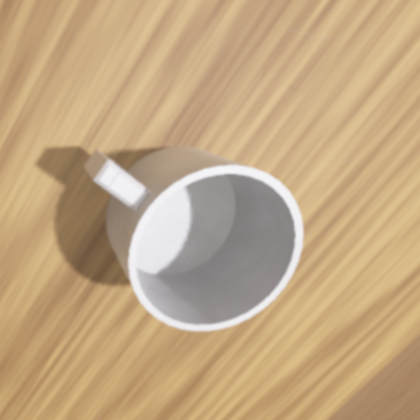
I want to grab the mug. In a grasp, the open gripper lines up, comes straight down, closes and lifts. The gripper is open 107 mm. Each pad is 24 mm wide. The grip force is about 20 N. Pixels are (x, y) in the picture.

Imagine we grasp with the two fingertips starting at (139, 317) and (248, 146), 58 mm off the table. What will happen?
It's held firmly, and lifts cleanly.
